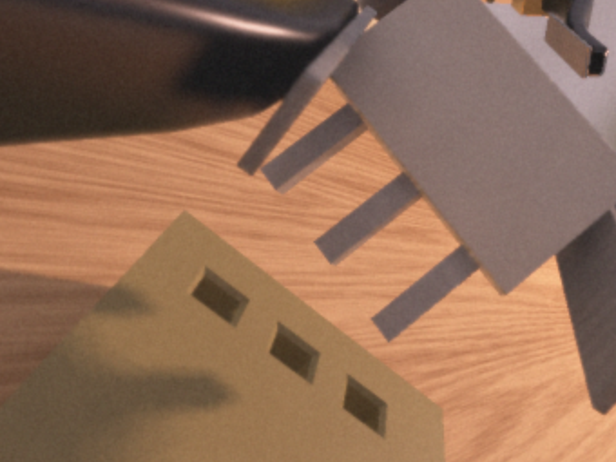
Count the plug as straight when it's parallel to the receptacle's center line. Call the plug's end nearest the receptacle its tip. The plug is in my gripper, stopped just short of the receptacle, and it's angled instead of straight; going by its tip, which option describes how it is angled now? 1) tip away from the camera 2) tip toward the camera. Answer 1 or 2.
2
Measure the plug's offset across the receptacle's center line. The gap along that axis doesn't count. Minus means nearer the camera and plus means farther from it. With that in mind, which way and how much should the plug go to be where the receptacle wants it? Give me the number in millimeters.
-0.9 mm
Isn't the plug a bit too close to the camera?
No
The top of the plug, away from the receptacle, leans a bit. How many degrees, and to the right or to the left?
8° to the right
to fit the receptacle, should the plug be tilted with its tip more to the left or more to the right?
right
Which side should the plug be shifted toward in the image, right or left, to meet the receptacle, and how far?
Right, 5.8 mm
